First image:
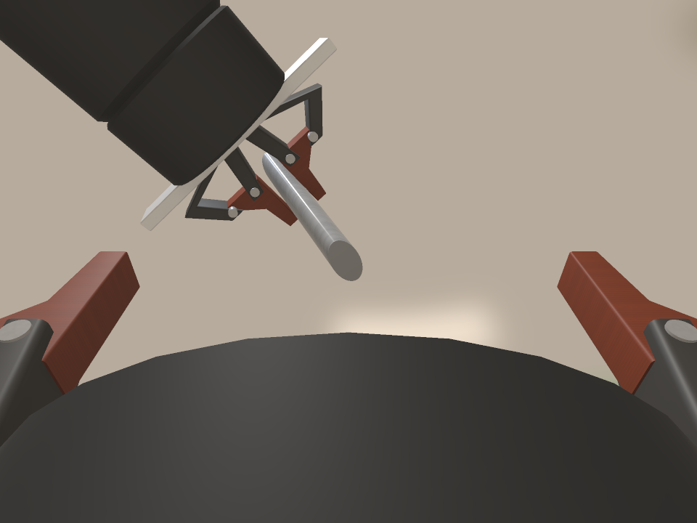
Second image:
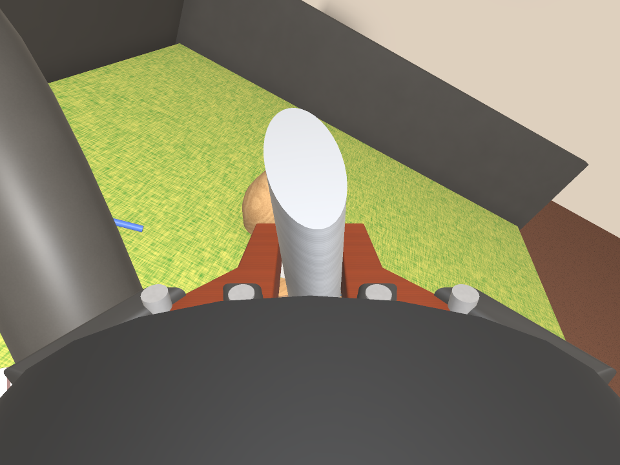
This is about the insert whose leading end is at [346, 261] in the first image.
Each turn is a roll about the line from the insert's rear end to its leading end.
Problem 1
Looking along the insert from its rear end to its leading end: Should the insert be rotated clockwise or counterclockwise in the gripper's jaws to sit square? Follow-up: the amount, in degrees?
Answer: Clockwise, 11°
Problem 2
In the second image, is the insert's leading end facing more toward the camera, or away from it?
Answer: Away
